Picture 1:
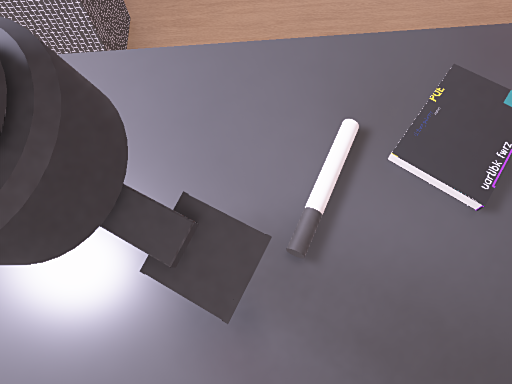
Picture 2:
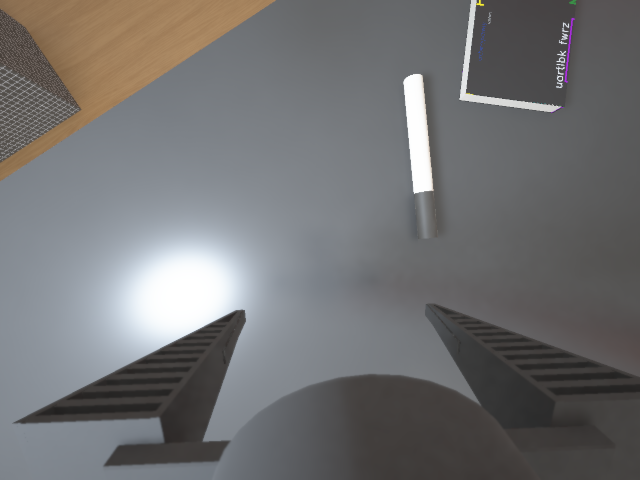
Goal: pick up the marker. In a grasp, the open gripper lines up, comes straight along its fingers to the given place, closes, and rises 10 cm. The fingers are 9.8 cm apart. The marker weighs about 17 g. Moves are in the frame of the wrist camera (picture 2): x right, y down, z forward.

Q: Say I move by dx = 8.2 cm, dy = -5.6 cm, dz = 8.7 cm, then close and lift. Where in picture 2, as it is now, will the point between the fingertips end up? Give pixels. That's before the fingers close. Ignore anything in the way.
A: [423, 221]

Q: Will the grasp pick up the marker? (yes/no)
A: yes

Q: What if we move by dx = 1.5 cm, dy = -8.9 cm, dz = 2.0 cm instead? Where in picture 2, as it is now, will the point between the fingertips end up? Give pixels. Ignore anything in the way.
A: [357, 159]

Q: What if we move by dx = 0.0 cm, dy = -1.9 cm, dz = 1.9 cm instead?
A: [334, 273]

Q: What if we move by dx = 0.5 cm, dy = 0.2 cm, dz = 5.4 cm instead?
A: [338, 294]
